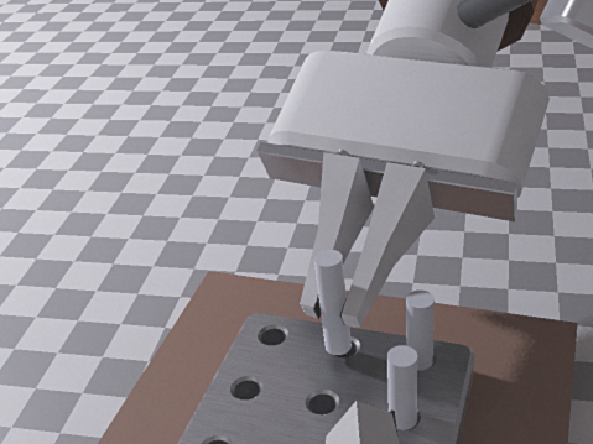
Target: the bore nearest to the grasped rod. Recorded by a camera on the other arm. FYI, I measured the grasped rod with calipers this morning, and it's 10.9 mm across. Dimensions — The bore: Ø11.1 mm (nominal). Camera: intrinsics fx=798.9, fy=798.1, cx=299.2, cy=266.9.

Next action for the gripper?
Move the grasped rod 2.5 mm right and 5.1 mm away from the camera. Then guide it straight in.
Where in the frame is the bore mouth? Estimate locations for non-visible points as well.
(344, 346)
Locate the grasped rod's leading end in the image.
(338, 346)
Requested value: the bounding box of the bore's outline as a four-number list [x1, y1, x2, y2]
[331, 337, 357, 355]
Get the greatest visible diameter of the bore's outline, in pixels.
26
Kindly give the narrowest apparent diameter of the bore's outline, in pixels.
18
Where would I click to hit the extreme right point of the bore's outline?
(357, 345)
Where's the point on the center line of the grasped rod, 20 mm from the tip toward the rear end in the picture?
(334, 310)
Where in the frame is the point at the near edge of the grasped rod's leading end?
(339, 355)
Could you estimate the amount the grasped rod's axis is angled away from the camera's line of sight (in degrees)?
47.1
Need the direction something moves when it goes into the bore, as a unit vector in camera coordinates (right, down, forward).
[0.08, 0.79, 0.61]
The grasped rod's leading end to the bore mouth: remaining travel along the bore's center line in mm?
5.3 mm
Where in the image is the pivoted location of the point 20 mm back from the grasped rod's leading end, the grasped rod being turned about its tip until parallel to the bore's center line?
(335, 310)
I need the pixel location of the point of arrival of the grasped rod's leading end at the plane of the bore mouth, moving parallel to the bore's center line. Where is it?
(339, 355)
